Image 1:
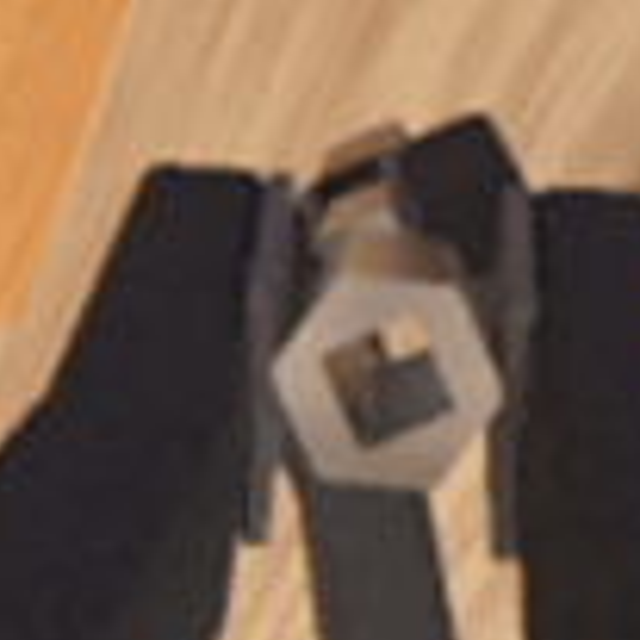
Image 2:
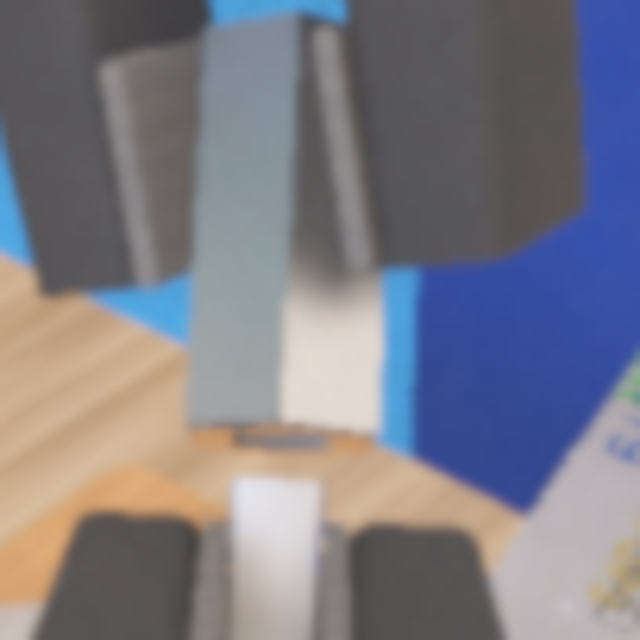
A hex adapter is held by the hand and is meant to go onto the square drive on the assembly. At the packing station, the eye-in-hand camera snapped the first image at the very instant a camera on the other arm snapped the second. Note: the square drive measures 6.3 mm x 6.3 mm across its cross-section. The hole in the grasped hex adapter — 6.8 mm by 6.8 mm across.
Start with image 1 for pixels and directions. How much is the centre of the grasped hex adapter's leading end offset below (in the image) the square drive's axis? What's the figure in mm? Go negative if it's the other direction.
+3.9
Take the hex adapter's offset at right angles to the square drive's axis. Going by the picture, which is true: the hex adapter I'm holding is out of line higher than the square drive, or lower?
lower
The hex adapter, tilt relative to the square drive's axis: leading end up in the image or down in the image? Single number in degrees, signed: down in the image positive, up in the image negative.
0
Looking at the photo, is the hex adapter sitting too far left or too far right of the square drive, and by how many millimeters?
Too far right, 1.9 mm
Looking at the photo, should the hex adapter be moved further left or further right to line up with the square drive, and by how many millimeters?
Further left, 1.9 mm
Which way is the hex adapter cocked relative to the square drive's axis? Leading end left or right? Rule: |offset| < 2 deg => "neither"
neither
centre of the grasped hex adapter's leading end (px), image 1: (391, 314)
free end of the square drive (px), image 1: (367, 260)
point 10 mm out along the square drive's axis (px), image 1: (365, 278)
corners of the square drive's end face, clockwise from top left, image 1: (315, 240), (388, 207), (420, 280), (347, 313)
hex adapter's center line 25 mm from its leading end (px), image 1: (387, 372)
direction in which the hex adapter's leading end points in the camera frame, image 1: [0.04, -0.01, 1.00]
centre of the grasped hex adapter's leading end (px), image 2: (280, 442)
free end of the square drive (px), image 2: (277, 485)
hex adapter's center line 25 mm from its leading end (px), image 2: (295, 96)
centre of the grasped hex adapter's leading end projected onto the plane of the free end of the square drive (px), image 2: (279, 477)
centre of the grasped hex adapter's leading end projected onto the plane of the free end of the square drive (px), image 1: (391, 309)
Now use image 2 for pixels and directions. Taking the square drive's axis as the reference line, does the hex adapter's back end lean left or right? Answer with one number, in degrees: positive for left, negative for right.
0
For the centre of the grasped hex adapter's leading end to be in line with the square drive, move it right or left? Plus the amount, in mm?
left, 0.1 mm
